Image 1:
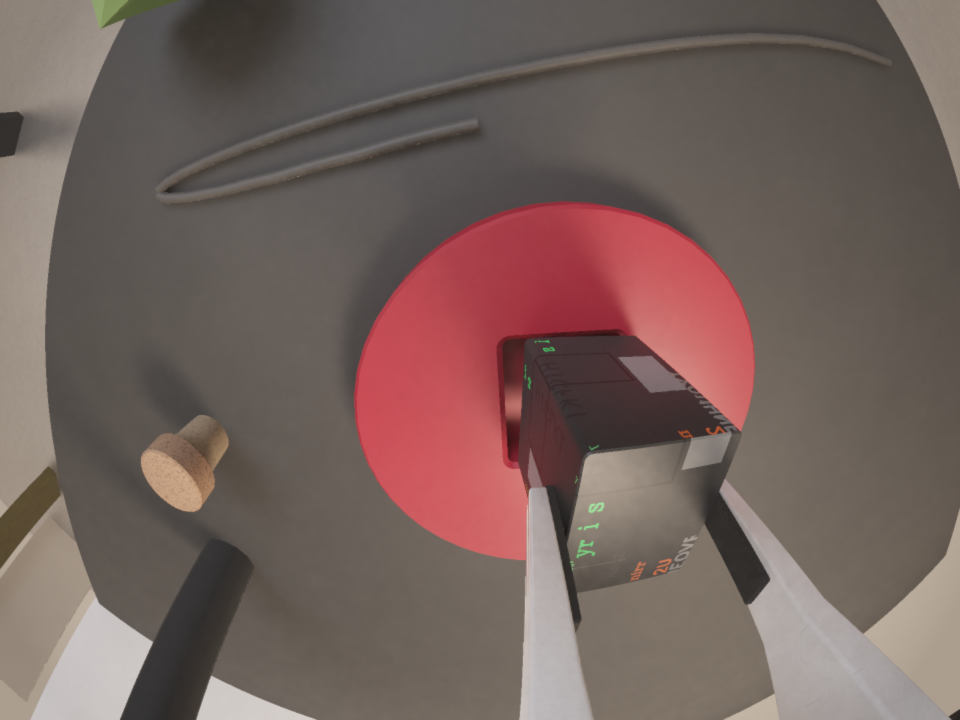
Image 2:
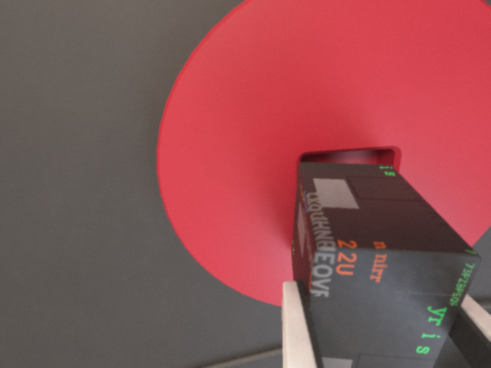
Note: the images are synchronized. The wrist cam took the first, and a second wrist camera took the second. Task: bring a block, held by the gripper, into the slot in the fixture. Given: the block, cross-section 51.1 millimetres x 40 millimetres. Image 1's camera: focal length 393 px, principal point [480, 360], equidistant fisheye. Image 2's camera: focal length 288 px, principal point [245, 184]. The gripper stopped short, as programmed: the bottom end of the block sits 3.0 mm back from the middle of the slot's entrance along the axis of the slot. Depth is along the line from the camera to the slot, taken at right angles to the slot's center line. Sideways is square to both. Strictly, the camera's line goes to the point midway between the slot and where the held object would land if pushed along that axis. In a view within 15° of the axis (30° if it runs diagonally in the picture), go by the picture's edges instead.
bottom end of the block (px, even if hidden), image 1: [576, 403]
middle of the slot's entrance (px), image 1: [563, 405]
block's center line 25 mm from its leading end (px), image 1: [600, 445]
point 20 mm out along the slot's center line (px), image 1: [574, 438]
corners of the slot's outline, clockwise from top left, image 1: [501, 341], [623, 334], [610, 456], [508, 465]
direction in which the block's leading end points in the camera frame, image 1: [-0.09, -0.41, 0.91]
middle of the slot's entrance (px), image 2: [344, 206]
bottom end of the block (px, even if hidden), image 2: [337, 213]
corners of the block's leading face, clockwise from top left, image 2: [299, 162], [393, 165], [370, 258], [291, 254]
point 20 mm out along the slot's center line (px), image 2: [360, 230]
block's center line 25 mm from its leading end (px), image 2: [350, 247]
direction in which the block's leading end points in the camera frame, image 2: [0.09, -0.43, 0.90]
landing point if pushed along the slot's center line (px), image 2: [335, 210]
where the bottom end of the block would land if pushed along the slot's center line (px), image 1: [574, 399]

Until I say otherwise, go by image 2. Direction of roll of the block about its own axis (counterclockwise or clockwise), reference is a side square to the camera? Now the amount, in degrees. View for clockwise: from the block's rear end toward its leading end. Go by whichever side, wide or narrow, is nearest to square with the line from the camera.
clockwise, 25 degrees

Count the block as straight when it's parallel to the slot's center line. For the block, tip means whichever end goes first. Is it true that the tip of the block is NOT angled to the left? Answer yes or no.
yes

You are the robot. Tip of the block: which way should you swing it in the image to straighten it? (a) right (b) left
b

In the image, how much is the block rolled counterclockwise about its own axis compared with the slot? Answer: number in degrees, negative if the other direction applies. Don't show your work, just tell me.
-4

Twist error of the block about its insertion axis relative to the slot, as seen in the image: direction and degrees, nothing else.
clockwise 4°
